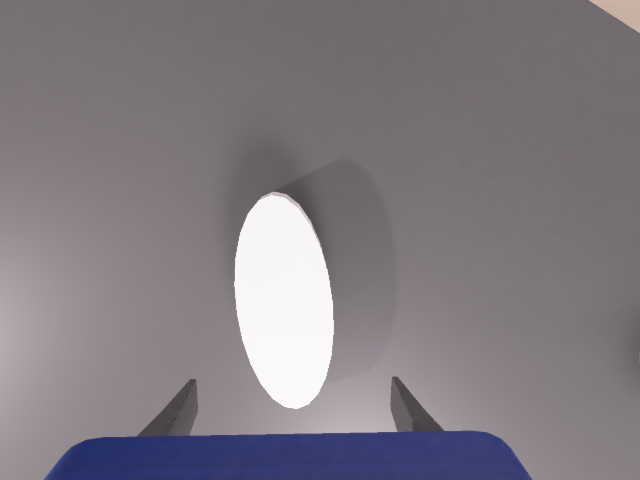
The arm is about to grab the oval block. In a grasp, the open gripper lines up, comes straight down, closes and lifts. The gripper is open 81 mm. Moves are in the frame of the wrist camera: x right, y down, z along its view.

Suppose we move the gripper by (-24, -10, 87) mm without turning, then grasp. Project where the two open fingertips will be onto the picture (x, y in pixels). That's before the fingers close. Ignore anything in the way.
(200, 326) and (330, 325)

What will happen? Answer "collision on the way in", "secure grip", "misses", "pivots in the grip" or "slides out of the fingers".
misses
